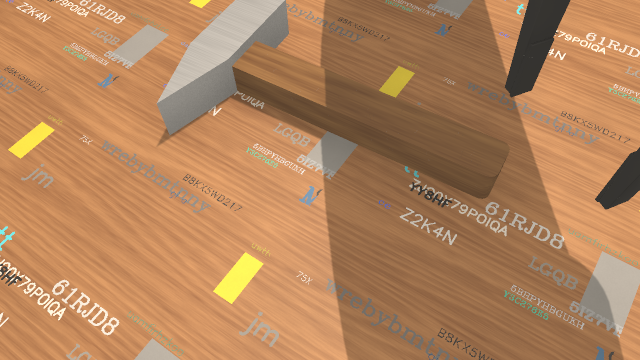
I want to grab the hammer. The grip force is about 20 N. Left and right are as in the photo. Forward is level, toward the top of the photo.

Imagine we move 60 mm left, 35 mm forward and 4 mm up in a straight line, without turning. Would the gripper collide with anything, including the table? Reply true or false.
false
